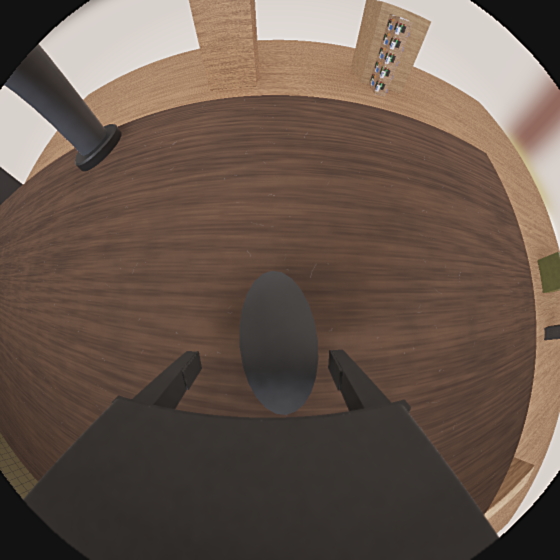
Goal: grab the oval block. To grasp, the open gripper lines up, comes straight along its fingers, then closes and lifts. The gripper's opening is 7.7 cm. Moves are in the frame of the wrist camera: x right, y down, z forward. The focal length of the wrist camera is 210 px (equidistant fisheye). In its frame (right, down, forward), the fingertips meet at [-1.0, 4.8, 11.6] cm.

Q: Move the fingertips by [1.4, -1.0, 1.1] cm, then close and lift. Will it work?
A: Yes

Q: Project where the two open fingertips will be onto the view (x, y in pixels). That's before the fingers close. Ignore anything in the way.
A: [226, 341] and [346, 337]

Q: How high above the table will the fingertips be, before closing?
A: 2.0 cm
